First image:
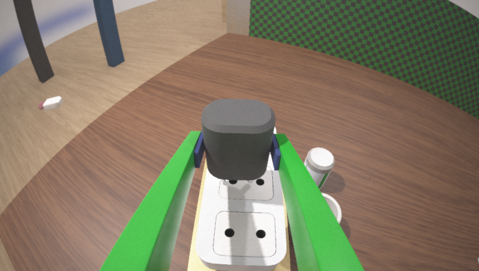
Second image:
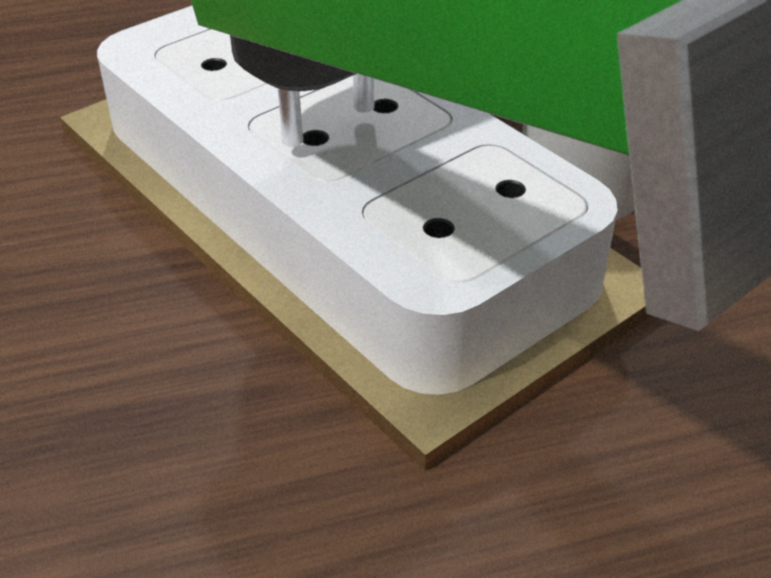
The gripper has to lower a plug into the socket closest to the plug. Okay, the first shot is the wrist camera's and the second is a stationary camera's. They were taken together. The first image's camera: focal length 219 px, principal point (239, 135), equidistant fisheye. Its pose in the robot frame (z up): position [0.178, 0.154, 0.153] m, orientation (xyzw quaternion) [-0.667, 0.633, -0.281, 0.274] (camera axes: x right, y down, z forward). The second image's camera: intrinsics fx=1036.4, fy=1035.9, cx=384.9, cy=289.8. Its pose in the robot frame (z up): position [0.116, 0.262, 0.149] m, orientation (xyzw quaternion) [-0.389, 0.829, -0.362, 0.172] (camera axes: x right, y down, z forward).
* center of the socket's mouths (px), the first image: (246, 181)
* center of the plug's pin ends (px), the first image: (236, 180)
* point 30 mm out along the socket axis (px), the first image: (249, 153)
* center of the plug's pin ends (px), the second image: (329, 125)
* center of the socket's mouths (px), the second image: (350, 121)
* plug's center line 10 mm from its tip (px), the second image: (327, 83)
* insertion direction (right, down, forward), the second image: [0.00, 0.74, 0.68]
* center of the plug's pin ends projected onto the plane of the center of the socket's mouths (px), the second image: (329, 137)
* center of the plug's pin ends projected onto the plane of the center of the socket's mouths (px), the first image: (236, 183)

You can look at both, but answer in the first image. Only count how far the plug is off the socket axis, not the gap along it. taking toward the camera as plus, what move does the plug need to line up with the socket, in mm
-2 mm

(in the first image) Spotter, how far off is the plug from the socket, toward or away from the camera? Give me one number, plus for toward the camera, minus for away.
+2 mm

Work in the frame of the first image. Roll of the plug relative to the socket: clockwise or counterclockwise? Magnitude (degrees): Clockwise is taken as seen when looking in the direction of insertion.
counterclockwise, 1 degree

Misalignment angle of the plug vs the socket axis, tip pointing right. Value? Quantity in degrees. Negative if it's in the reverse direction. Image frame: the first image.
0

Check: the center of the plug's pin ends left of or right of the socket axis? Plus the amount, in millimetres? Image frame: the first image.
left, 7 mm

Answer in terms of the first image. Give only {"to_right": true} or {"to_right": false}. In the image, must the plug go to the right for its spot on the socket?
{"to_right": true}
